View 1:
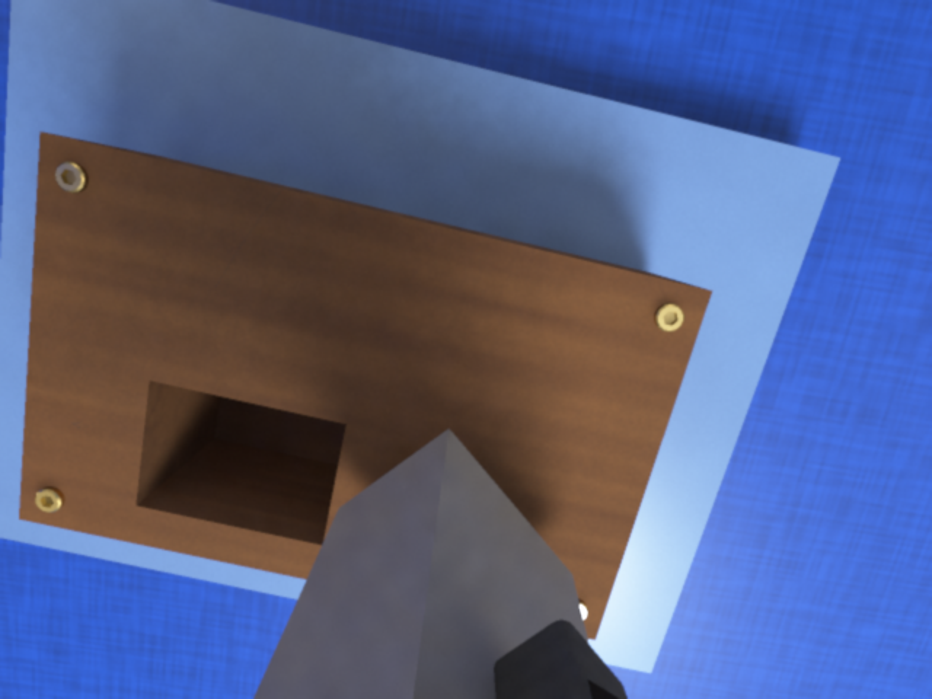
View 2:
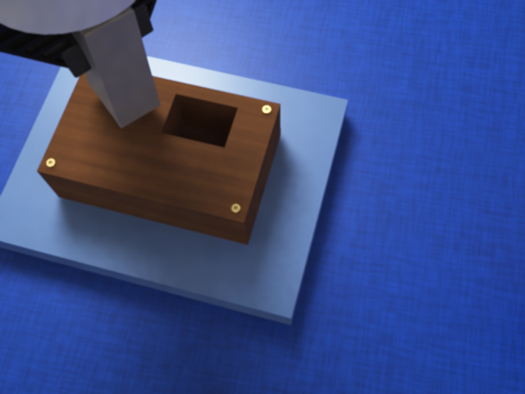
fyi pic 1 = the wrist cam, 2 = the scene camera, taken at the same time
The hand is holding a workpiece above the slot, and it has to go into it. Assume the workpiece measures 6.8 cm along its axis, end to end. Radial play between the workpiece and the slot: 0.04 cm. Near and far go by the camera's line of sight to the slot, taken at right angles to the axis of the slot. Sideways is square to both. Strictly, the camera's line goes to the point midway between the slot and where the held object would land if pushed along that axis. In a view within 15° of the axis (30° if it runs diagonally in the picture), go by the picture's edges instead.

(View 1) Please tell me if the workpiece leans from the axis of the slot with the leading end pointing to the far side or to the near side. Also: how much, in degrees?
near side, 2.7°

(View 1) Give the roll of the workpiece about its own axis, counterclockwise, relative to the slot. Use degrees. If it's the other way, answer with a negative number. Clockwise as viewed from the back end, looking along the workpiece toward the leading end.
-38.8

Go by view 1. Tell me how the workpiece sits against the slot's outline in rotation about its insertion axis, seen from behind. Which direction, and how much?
Clockwise, 38.8 degrees
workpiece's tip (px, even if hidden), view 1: (457, 538)
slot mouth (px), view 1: (238, 465)
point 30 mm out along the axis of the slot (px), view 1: (138, 573)
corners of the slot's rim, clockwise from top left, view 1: (149, 380), (346, 424), (322, 545), (135, 505)
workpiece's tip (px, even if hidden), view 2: (124, 95)
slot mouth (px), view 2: (199, 120)
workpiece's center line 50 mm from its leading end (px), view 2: (100, 27)
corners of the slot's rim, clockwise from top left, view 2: (175, 93), (238, 107), (224, 147), (160, 132)
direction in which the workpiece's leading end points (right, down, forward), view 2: [0.01, 0.43, 0.90]
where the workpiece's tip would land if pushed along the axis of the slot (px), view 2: (128, 102)
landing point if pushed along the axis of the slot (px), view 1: (457, 517)

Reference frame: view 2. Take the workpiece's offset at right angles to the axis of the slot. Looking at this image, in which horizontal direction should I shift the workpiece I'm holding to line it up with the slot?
To the right.

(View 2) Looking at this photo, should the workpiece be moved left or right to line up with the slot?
It should be moved right.
